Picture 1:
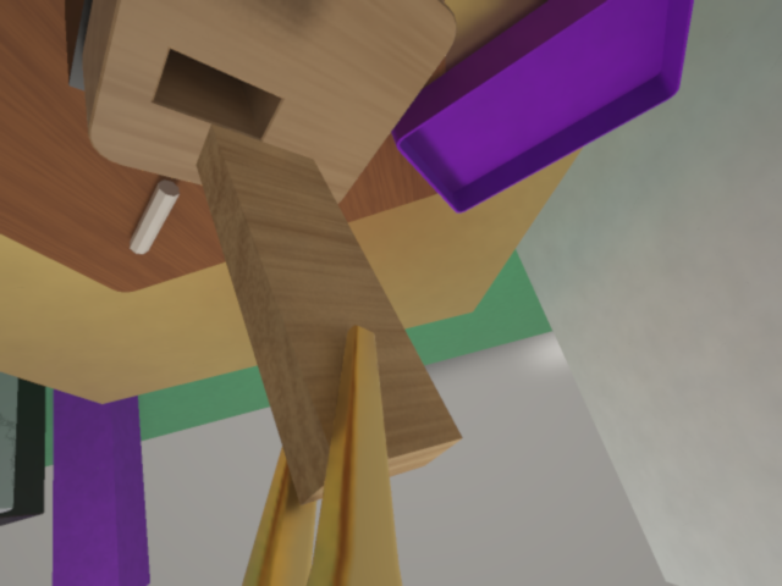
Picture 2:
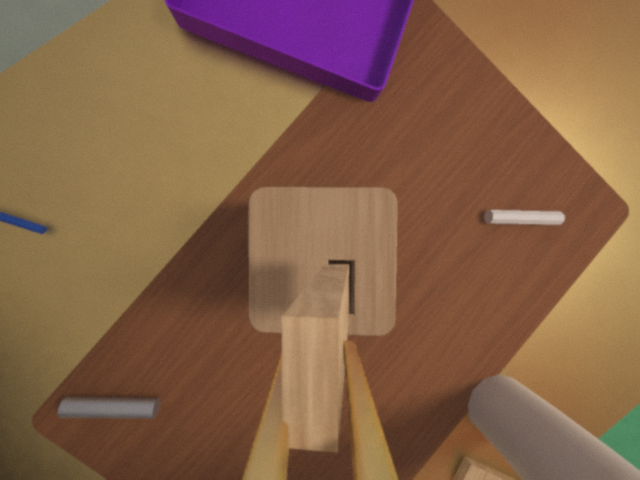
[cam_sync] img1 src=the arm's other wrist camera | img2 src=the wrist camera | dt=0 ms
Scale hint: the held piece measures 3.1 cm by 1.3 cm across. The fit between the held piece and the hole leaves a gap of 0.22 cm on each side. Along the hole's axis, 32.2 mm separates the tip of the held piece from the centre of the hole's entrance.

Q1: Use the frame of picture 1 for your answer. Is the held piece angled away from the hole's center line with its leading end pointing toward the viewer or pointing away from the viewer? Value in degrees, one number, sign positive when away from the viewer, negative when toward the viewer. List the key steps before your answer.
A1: Leading end at (258, 161)
50 mm back along its center line: (313, 290)
If it were straight, that would be at (307, 299)
The difference has a component of 5.8 px toward the viewer
At about 2.28 px/mm, that's 5.8 / 2.28 = 2.5 mm
Its back end leans asin(2.5 / 50) = 3° that way, so its leading end points away from the viewer
=> 3
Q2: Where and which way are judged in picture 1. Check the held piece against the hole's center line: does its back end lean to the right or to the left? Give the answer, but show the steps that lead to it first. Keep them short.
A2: Leading end at (258, 161)
50 mm back along its center line: (313, 290)
If it were straight, that would be at (307, 299)
The difference has a component of 8.0 px to the right
At about 4.3 px/mm, that's 8.0 / 4.3 = 1.9 mm
Its back end leans asin(1.9 / 50) = 2° that way, so its leading end points to the left
=> Right
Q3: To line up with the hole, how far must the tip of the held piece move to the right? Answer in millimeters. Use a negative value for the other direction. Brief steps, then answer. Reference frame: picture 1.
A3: Leading end at (258, 161), hole at (221, 100)
Gap along the axis ≈ 32.2 mm
Pushed straight in, it lands at (235, 97)
Its miss has a component of 13.8 px to the right
Scale that way ≈ 3.17 px/mm
Offset = 13.8 / 3.17 = 4.4 mm
=> -4.4
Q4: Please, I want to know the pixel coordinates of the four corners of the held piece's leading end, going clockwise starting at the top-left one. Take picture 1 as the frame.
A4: (211, 123), (313, 159), (295, 192), (195, 164)
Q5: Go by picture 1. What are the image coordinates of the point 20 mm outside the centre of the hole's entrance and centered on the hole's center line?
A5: (234, 139)
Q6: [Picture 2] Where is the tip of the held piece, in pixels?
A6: (336, 293)
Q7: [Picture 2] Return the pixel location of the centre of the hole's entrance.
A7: (340, 287)
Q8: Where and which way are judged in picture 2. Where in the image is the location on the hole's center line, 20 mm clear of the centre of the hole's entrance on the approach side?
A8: (341, 294)
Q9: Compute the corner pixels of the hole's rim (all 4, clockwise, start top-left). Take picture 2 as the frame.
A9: (327, 260), (354, 260), (353, 314), (327, 313)
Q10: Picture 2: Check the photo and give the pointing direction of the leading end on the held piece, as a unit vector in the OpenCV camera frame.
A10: [0.12, -0.04, 0.99]
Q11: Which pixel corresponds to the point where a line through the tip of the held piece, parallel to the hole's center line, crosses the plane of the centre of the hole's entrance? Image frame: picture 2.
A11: (336, 282)
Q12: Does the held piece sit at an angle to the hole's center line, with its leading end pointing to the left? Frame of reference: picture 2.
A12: No
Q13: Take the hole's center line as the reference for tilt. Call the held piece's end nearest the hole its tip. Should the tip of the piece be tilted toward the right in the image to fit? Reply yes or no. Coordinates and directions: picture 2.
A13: no
